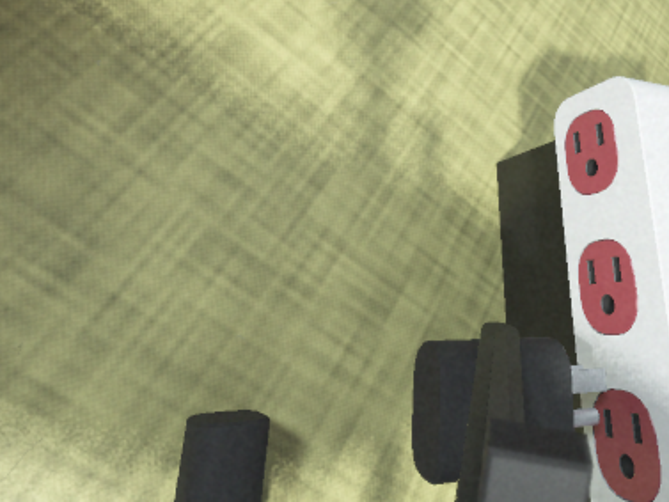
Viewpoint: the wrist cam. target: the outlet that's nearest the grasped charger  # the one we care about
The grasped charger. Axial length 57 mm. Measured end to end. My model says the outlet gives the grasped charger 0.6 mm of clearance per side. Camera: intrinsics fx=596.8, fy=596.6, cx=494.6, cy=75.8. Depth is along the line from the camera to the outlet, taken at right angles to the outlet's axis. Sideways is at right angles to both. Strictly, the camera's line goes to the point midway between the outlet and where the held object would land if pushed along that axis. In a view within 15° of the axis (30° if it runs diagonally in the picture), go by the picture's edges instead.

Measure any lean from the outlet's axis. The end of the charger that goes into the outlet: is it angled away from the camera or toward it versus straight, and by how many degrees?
Toward the camera, 8°
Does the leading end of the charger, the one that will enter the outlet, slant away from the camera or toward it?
toward
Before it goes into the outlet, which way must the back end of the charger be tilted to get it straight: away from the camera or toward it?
The back end must be tilted 8° toward the camera.
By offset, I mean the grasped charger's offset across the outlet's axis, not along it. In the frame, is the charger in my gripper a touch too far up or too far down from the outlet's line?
up
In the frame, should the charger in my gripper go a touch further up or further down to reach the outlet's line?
down
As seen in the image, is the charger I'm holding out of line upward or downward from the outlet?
upward
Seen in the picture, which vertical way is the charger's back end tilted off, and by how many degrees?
Up, 5°
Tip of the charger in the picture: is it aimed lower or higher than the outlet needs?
lower
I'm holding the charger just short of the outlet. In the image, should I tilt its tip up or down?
Up
